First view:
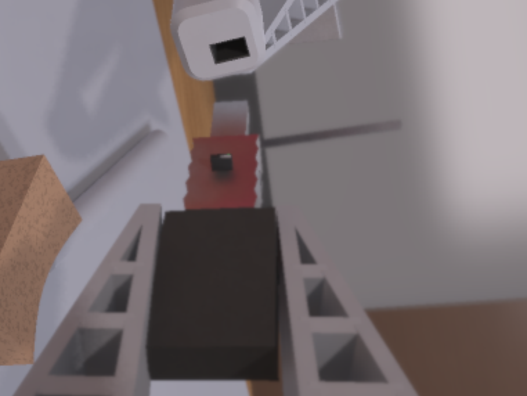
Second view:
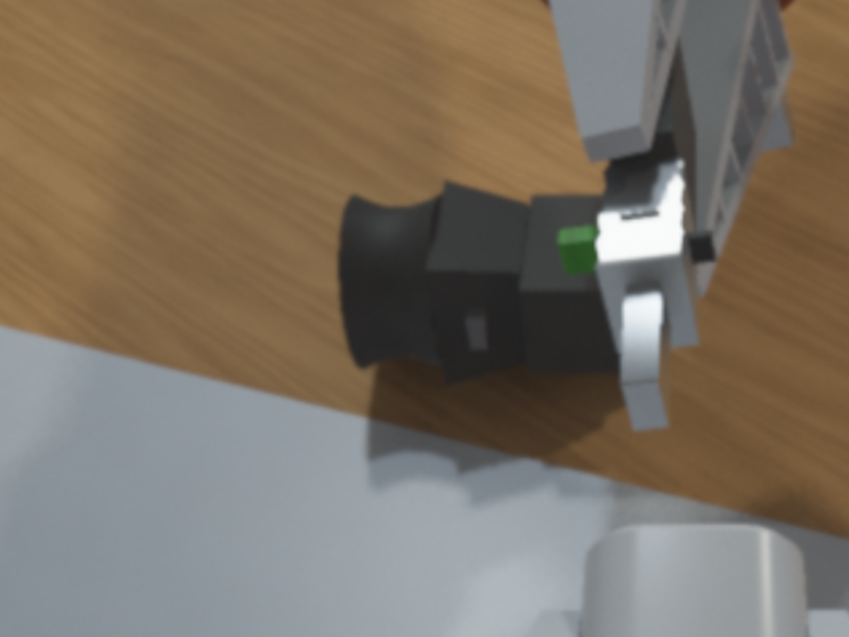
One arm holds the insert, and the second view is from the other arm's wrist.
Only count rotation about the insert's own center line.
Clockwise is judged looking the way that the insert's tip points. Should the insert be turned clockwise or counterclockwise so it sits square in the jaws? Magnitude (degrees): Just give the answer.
7 deg clockwise
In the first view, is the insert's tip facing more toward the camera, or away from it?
away
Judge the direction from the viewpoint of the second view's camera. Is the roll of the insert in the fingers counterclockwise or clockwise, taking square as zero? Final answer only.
clockwise
